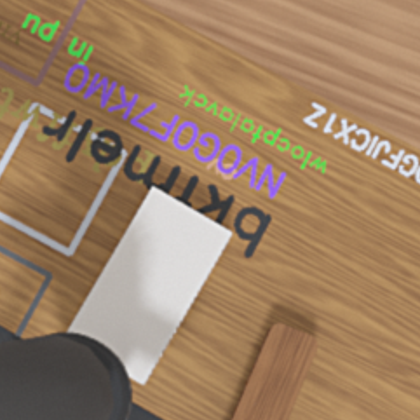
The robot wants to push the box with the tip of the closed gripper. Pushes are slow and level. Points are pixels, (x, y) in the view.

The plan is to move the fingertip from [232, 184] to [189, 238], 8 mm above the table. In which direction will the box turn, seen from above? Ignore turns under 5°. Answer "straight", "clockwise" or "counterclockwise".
straight
